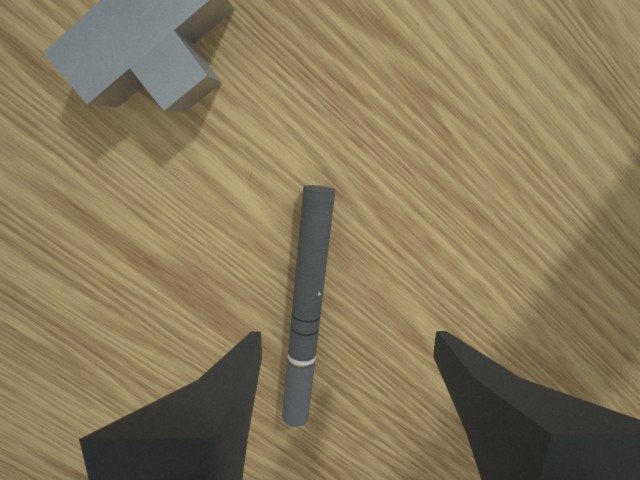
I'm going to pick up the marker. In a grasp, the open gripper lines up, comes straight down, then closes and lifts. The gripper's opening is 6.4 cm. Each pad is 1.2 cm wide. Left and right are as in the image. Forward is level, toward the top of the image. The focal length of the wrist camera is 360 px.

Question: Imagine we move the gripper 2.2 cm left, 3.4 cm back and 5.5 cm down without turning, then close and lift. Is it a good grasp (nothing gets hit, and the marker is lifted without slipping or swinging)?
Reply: No

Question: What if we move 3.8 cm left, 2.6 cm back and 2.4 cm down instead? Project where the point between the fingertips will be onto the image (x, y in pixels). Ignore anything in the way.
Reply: [257, 363]

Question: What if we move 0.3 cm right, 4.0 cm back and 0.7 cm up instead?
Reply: [355, 444]
